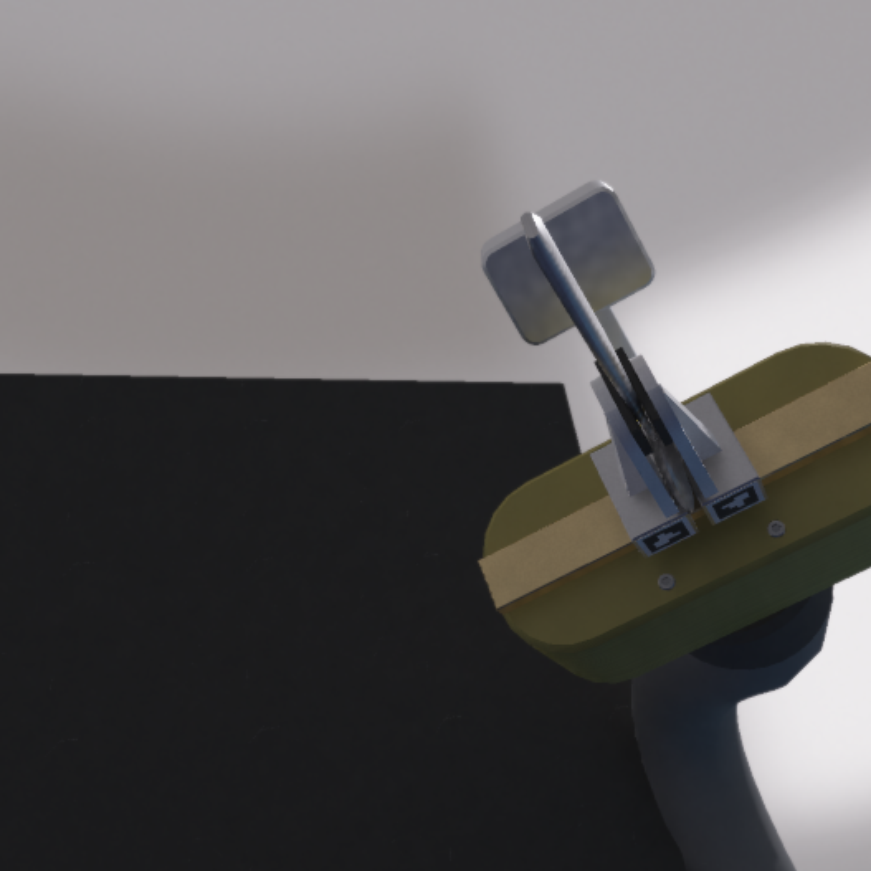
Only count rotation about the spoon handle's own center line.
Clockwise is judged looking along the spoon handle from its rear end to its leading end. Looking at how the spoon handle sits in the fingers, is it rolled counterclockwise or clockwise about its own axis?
Counterclockwise

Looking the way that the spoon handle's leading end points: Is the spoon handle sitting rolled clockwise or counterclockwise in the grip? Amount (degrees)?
Counterclockwise, 5.6°
